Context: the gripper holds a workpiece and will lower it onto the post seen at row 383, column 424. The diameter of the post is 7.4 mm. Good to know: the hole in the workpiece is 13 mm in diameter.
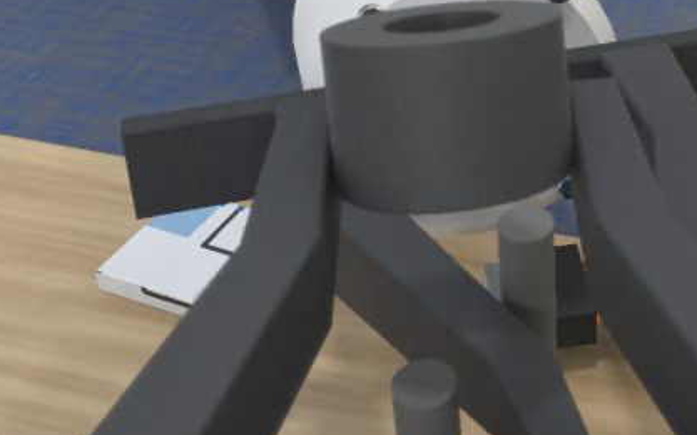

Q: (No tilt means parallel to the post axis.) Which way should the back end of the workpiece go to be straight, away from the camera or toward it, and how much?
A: Toward the camera, 21 degrees.
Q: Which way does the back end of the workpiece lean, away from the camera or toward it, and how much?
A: Away from the camera, 21 degrees.
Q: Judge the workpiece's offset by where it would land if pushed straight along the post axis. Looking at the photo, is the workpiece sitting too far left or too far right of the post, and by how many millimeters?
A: Too far right, 5.3 mm
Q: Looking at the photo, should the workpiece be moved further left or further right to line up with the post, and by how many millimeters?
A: Further left, 5.3 mm
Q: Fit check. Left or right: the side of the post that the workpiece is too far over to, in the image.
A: Right
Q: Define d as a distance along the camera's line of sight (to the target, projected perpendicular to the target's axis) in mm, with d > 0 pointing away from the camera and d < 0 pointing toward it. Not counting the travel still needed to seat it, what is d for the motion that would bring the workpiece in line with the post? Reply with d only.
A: -9.6
